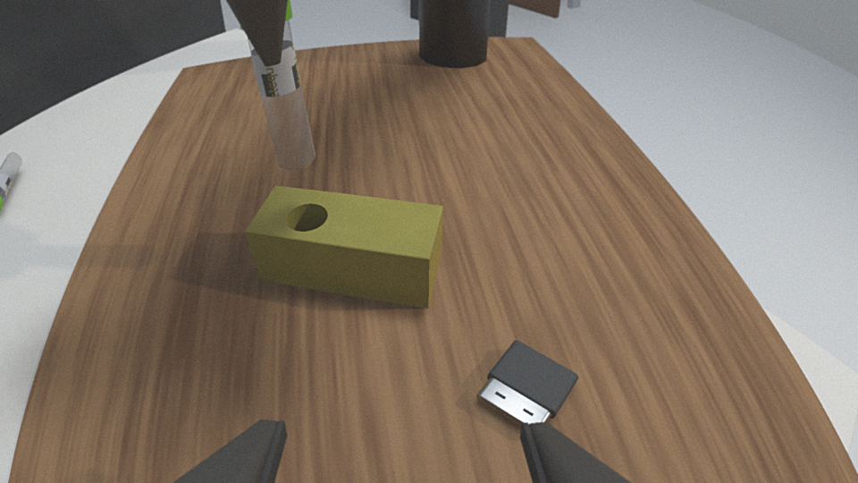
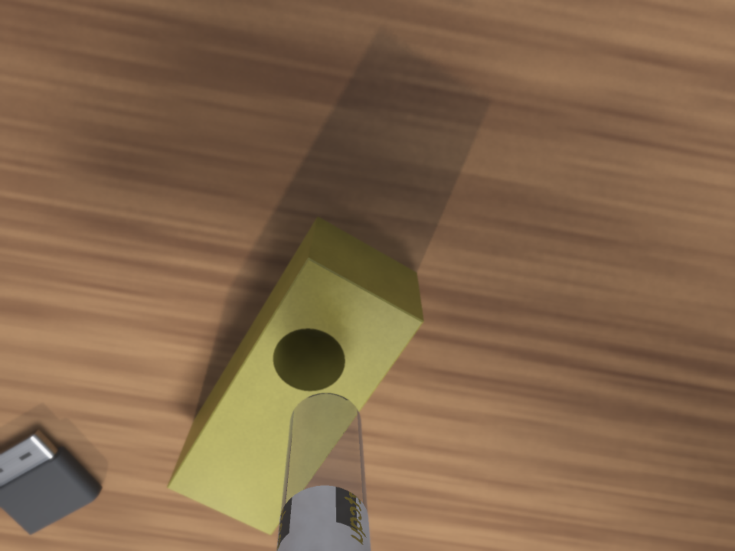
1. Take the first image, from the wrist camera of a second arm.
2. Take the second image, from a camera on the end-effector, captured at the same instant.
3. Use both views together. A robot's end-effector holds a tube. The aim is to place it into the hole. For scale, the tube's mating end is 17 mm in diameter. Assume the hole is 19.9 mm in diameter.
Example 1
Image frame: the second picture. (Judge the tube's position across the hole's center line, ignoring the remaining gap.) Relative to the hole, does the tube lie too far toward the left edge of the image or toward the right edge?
It lies too far toward the right edge.

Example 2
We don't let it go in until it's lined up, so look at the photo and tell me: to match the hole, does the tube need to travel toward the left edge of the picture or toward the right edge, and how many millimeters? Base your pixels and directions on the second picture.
Toward the left edge, 6.3 mm

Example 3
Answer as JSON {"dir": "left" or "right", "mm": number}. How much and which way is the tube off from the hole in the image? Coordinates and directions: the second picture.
{"dir": "right", "mm": 6.3}

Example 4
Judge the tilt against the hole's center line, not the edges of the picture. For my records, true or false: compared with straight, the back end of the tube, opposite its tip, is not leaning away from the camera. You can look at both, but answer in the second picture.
True

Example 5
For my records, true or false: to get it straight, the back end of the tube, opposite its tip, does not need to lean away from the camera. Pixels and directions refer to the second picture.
False

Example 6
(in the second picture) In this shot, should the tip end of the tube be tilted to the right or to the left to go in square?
It should be tilted to the right.
